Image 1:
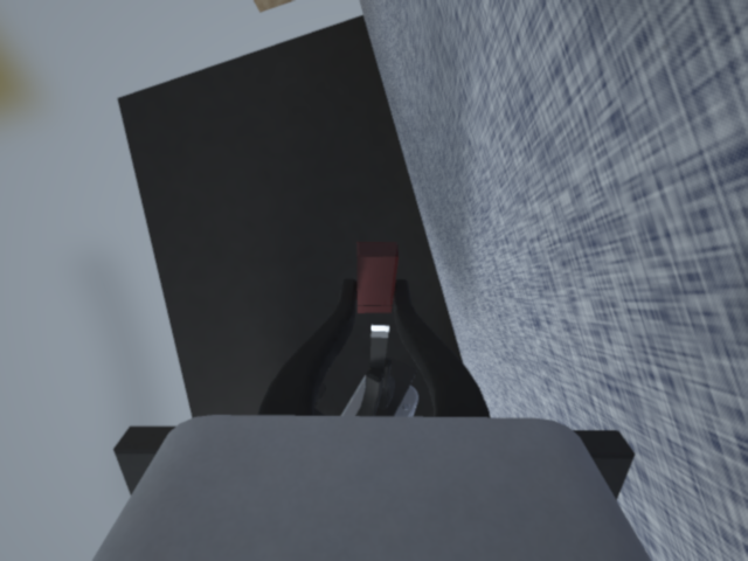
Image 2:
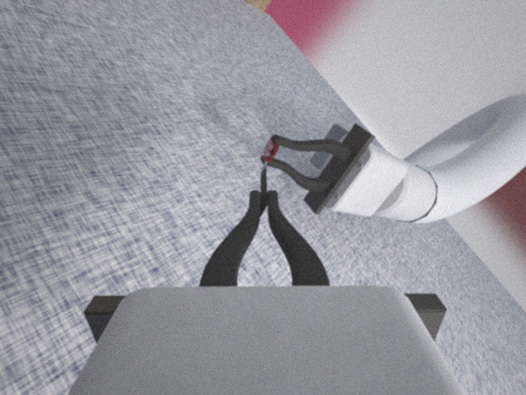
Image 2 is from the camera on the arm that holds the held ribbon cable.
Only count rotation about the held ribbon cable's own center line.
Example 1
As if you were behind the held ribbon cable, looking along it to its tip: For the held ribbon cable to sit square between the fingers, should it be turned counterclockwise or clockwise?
Counterclockwise
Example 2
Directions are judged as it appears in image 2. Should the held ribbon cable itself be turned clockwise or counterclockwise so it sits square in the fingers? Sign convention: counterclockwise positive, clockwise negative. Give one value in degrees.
27
